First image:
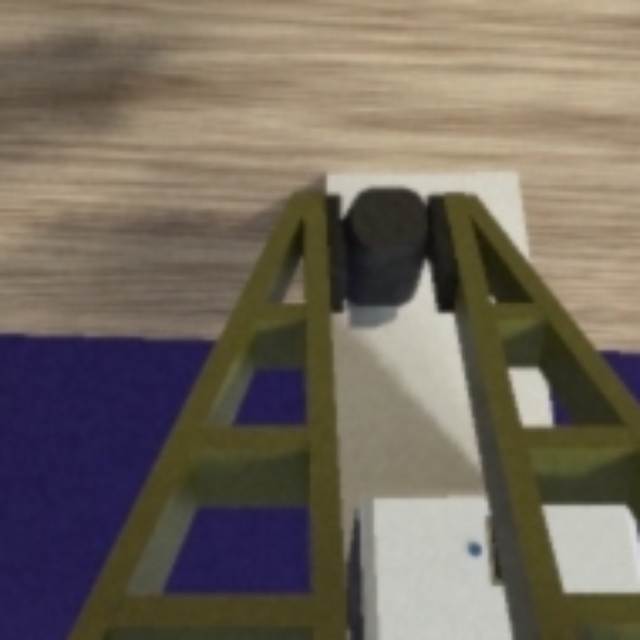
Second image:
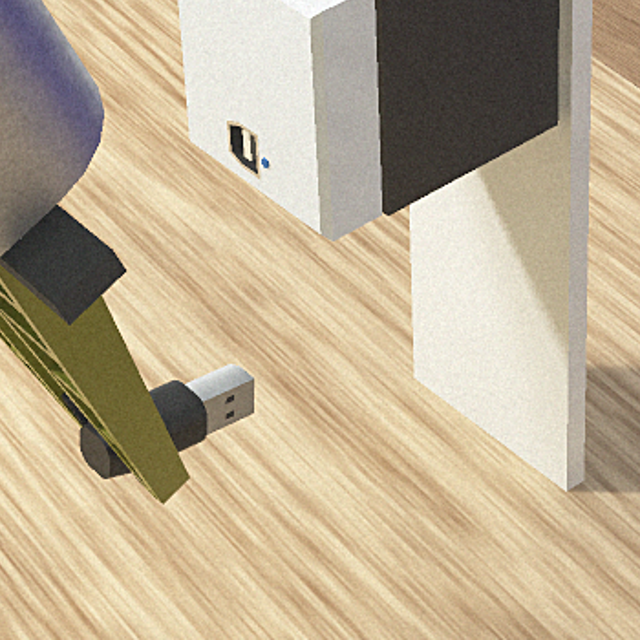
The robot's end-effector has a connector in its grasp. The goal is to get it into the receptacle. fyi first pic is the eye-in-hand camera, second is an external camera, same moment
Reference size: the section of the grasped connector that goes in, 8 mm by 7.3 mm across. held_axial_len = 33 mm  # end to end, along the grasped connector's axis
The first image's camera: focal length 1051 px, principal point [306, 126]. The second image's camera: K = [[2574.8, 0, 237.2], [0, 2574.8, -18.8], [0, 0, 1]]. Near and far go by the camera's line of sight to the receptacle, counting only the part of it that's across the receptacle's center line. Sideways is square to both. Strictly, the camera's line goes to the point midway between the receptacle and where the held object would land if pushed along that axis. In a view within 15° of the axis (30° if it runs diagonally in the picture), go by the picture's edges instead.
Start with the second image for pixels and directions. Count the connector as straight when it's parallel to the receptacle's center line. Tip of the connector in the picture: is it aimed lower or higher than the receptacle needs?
lower
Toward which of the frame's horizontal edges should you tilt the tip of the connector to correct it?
Toward the top edge
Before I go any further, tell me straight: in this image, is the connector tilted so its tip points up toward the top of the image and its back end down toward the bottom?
No
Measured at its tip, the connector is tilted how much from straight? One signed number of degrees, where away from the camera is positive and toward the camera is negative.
+3°
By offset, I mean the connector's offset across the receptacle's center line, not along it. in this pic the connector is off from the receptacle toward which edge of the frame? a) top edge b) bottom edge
b
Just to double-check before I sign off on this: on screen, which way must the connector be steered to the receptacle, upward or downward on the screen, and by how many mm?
Upward, 39 mm
